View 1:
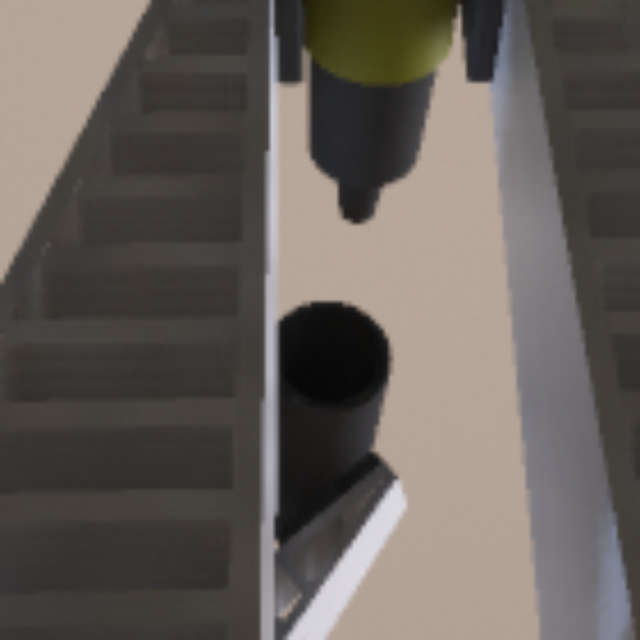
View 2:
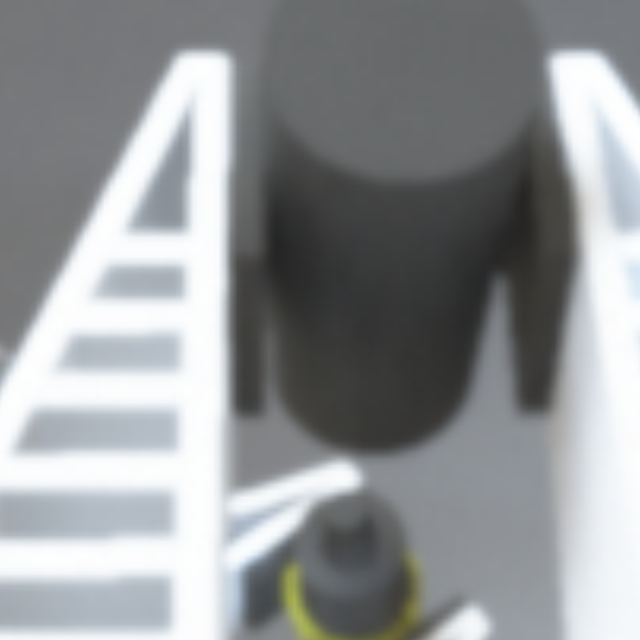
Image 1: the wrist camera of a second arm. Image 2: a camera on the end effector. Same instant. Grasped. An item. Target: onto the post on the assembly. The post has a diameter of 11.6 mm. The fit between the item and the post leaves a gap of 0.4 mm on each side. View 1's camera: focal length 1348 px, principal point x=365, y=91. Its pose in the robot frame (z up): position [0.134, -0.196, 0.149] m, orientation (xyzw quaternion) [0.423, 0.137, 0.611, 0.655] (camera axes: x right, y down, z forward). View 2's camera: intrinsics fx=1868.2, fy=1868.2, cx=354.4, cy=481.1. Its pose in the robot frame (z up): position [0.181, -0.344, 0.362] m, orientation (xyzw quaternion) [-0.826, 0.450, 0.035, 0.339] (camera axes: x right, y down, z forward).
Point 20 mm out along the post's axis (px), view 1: x=344, y=326
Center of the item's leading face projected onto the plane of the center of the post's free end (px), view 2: x=380, y=497
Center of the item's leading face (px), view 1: x=329, y=354
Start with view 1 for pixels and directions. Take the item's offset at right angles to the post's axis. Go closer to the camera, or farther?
Closer.
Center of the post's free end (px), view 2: x=345, y=509
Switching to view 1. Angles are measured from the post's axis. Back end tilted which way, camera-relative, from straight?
Away from the camera.
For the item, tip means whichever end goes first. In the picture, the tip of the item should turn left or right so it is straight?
left
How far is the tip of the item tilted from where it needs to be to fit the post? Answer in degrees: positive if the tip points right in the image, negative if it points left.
+2°
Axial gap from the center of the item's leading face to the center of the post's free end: 29.9 mm
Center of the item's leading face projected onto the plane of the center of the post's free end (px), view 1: x=344, y=186
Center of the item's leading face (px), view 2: x=372, y=362
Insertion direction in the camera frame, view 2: [0.03, 0.33, 0.94]
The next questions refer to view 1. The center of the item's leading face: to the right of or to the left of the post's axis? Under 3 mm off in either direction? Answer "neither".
neither
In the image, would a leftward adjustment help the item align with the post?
No
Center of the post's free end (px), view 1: x=357, y=210
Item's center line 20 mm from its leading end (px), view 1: x=317, y=433
